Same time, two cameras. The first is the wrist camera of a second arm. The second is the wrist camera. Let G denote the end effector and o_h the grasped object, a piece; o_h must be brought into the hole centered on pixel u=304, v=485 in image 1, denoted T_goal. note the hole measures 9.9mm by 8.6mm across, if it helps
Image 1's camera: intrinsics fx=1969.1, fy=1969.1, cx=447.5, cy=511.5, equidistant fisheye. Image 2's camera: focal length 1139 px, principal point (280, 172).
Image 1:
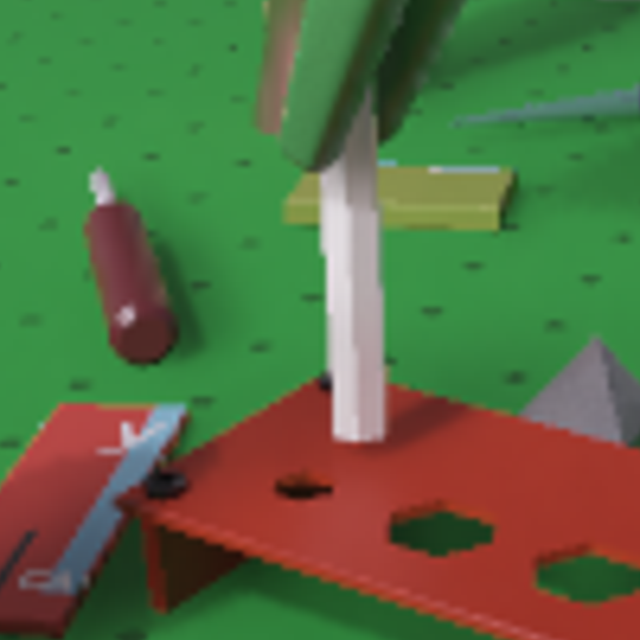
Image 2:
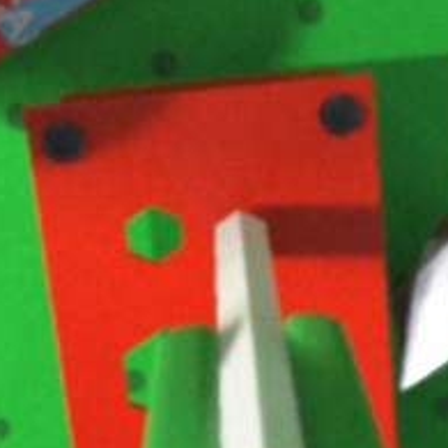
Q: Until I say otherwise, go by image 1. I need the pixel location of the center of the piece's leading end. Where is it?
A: (361, 433)

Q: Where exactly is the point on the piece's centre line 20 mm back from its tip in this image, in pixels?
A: (355, 306)

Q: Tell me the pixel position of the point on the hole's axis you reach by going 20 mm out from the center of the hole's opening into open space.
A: (296, 356)

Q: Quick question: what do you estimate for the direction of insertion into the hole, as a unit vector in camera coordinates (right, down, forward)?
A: [0.02, 0.88, 0.47]

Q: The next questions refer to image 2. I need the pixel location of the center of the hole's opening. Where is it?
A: (154, 236)

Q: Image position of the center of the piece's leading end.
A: (241, 236)

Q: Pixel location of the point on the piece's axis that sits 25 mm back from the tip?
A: (247, 296)

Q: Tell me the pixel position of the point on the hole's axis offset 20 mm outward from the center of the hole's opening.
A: (148, 281)

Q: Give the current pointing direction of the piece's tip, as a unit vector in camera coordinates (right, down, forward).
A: [-0.06, -0.26, 0.96]

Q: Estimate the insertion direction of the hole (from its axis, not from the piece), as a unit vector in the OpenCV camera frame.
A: [-0.06, -0.26, 0.96]

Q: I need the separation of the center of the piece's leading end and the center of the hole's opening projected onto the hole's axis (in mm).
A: 2.8

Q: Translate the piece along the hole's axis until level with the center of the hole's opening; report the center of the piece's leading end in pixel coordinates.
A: (240, 230)

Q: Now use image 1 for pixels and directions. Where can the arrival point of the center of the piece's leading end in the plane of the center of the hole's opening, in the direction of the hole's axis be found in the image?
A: (362, 451)

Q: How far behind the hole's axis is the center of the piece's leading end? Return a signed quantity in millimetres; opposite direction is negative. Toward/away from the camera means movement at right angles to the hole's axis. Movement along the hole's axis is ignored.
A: +10.0

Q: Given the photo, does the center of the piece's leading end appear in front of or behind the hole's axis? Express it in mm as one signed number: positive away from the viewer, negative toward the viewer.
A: +10.0

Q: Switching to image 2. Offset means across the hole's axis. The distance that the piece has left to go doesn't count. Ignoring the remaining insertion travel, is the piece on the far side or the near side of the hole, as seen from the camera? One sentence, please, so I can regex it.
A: It is on the near side.

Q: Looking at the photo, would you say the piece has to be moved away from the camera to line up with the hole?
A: Yes

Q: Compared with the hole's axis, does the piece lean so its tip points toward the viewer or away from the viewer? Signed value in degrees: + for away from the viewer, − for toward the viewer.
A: 0
